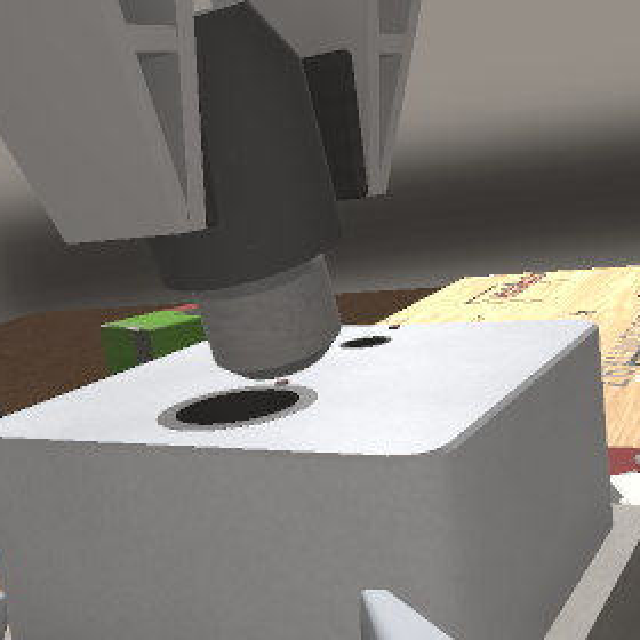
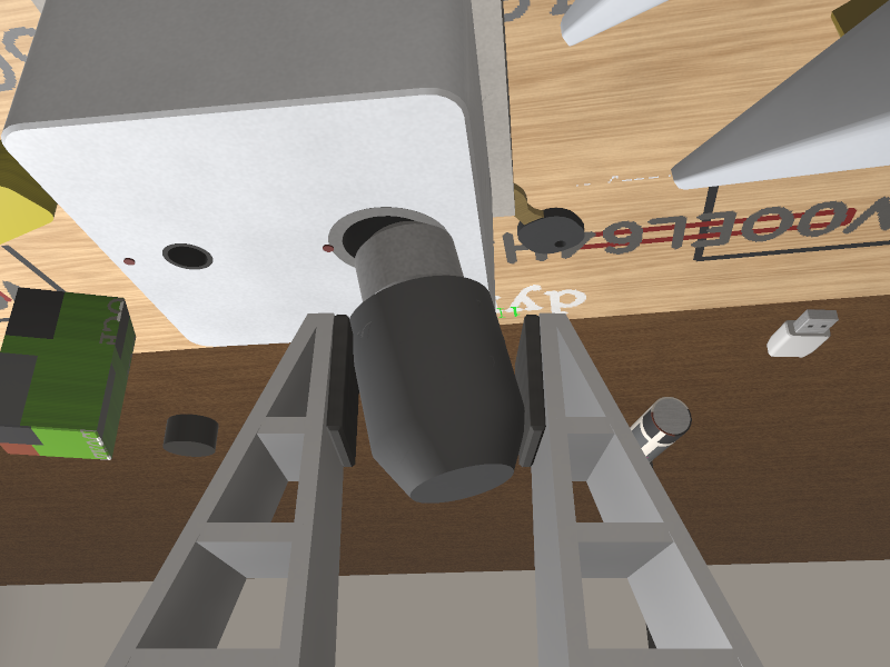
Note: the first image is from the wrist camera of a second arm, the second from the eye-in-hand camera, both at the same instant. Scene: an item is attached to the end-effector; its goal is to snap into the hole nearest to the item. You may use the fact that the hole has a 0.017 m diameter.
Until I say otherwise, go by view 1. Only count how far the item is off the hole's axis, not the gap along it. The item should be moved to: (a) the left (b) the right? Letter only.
a
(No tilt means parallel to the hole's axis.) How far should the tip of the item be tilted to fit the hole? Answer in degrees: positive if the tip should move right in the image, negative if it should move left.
-8°
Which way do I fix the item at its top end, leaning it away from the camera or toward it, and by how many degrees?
Away from the camera, 11°
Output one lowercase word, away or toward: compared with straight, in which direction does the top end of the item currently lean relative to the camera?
toward
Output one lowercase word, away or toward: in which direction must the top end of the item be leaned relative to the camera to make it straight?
away
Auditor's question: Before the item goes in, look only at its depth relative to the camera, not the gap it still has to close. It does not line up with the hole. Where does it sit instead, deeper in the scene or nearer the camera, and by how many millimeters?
Nearer the camera, 10.0 mm
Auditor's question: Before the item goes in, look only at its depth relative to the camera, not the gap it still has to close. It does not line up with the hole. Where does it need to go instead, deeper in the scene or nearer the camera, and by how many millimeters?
Deeper in the scene, 10.0 mm
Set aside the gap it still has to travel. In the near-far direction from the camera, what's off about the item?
It's too near the camera.
